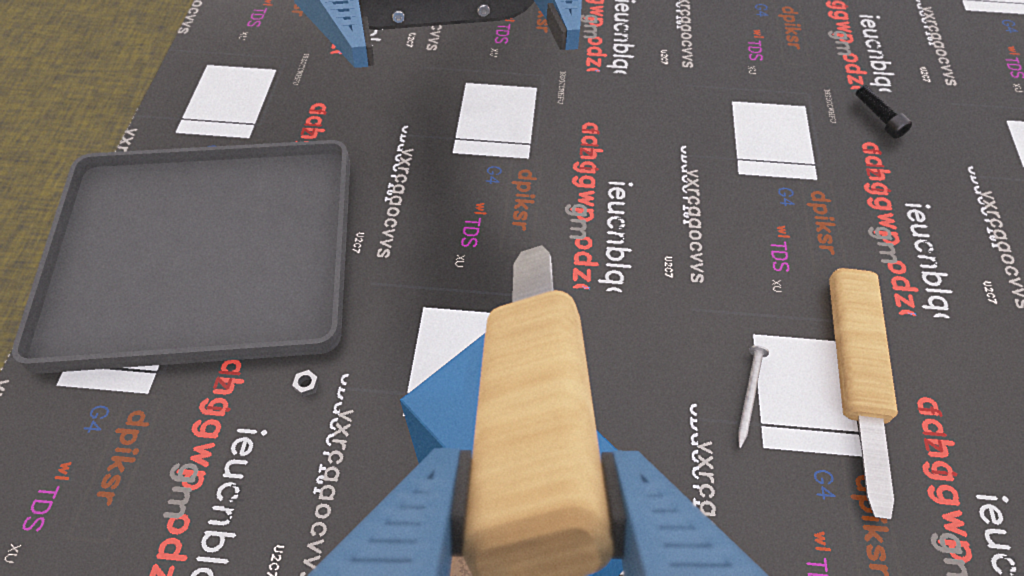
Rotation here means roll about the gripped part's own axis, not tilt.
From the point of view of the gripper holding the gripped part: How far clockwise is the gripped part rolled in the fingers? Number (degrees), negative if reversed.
-20

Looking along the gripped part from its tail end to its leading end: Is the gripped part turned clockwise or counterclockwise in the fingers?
counterclockwise

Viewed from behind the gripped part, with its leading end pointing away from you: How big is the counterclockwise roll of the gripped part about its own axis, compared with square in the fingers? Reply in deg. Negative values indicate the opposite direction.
20
